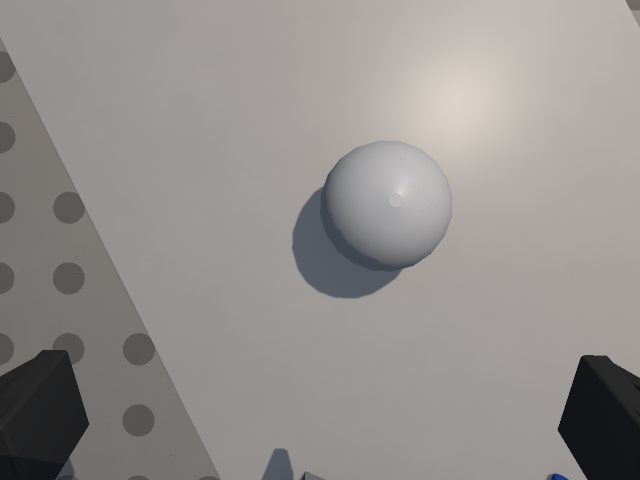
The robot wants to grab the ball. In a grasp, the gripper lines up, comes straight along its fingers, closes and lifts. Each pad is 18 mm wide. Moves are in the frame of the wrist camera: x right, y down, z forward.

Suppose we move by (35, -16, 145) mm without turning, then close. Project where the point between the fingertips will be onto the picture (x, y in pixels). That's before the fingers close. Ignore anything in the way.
(386, 268)

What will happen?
It slips out as the fingers close.

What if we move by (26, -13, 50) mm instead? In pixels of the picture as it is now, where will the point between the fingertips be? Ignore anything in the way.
(401, 295)

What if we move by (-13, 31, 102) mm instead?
(291, 380)

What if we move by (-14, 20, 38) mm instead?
(273, 413)

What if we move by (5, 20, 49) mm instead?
(336, 401)

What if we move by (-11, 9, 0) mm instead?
(267, 434)

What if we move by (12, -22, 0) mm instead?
(381, 286)
